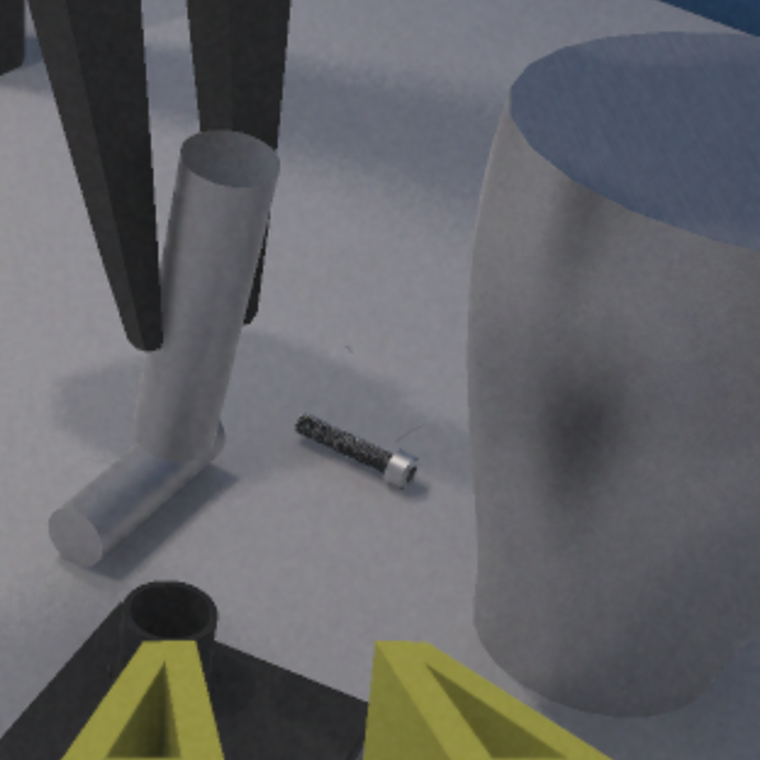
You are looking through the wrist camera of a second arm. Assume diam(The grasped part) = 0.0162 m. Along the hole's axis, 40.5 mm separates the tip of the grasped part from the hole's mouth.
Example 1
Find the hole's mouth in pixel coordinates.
[170, 611]

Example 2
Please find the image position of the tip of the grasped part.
[173, 432]

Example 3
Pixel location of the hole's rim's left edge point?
[129, 607]

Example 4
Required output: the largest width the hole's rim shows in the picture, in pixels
81 px

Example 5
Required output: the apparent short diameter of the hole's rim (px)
53 px

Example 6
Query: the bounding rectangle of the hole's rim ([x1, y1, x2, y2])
[129, 585, 210, 638]

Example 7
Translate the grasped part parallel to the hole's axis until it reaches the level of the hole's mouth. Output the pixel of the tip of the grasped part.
[158, 592]

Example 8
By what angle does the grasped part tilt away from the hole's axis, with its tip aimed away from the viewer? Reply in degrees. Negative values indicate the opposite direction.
7

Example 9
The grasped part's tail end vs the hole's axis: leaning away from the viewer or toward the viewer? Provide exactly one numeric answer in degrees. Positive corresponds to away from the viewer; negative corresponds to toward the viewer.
-7

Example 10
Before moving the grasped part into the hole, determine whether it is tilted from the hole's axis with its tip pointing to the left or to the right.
left

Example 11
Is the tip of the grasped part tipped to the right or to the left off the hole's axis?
left

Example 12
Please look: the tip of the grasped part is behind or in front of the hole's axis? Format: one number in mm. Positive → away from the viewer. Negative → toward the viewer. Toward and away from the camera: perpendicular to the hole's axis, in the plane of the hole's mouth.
5.9

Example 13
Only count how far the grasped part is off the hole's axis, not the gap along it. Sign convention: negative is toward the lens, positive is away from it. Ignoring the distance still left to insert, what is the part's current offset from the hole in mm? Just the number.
5.9
